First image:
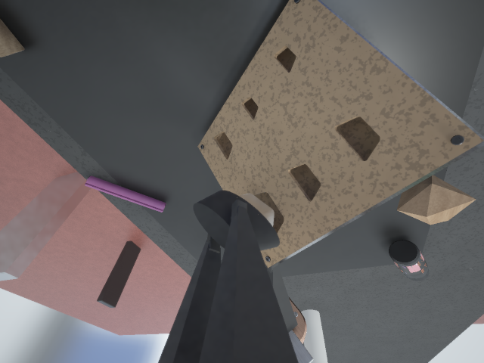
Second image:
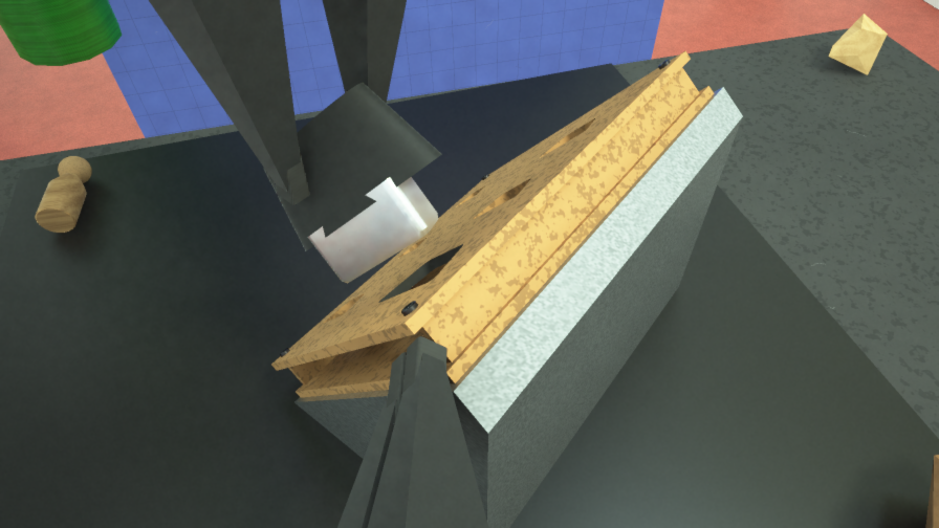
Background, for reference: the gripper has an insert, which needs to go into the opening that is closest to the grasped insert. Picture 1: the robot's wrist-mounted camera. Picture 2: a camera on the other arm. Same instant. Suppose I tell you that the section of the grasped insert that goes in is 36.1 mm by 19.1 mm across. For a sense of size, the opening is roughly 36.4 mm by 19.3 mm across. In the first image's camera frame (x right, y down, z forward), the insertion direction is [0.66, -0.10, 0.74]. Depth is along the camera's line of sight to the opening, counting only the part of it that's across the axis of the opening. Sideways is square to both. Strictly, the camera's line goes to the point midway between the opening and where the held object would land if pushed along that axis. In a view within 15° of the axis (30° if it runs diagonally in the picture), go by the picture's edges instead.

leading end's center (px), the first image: (257, 211)
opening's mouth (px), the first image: (267, 211)
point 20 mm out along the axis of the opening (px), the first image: (250, 218)
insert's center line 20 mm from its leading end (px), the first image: (239, 218)
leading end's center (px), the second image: (398, 247)
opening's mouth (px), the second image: (423, 272)
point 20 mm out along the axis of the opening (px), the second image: (379, 217)
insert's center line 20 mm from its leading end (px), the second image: (355, 189)
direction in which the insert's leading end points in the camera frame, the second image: [0.58, 0.80, 0.17]
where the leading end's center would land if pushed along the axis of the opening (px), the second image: (420, 273)
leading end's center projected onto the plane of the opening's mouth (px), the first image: (265, 209)

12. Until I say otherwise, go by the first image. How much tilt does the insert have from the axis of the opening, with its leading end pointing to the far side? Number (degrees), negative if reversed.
+2

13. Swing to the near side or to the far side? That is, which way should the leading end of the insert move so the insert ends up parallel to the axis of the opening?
near side

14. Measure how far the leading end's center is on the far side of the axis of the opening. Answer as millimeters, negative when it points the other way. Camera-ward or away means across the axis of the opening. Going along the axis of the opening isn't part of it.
+1

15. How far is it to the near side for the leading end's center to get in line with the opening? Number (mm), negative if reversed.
+1

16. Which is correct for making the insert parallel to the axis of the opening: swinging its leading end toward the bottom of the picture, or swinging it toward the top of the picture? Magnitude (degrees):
1° down

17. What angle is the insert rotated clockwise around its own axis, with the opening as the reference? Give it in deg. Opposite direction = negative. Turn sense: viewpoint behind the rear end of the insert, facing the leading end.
-22

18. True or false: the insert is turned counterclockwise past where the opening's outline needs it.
True

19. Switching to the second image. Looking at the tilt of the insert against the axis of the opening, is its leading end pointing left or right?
left

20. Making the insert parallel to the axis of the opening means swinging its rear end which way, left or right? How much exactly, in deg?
2° left
